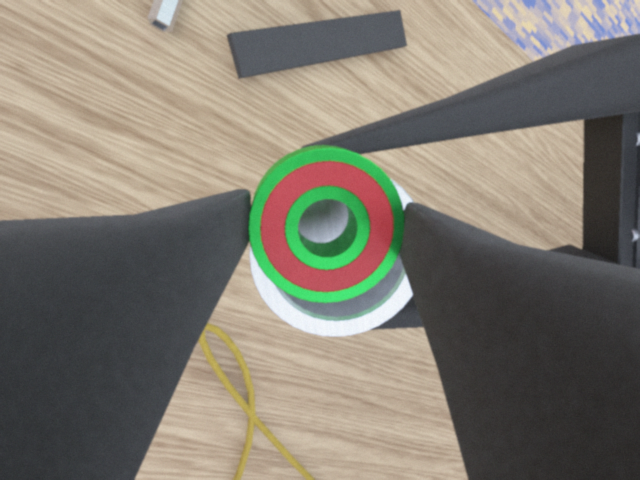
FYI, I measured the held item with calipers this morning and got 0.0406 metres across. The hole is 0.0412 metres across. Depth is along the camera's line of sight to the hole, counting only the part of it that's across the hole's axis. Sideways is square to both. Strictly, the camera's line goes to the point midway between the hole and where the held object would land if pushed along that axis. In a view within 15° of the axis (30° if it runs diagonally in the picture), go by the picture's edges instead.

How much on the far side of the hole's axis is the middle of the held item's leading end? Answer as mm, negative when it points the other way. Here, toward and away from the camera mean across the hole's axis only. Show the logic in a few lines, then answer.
Leading end at [321, 216], hole at [339, 255]
Gap along the axis ≈ 1.5 mm
Pushed straight in, it lands at [321, 215]
Its miss has a component of 43.9 px closer to the camera
Scale that way ≈ 3.24 px/mm
Offset = 43.9 / 3.24 = 13.5 mm
Final answer: -13.5

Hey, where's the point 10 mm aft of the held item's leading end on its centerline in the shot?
[325, 223]

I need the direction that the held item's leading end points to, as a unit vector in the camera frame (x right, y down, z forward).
[-0.10, -0.23, 0.97]
